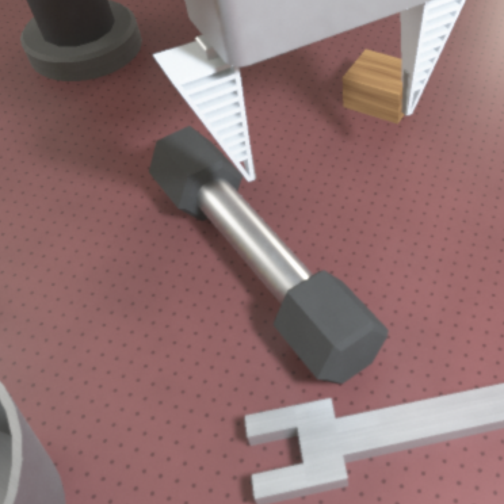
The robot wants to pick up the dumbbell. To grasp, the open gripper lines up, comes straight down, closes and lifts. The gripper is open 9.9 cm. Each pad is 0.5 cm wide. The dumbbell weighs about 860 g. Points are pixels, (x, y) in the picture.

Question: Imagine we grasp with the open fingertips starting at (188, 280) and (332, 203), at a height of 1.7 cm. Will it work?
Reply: Yes.
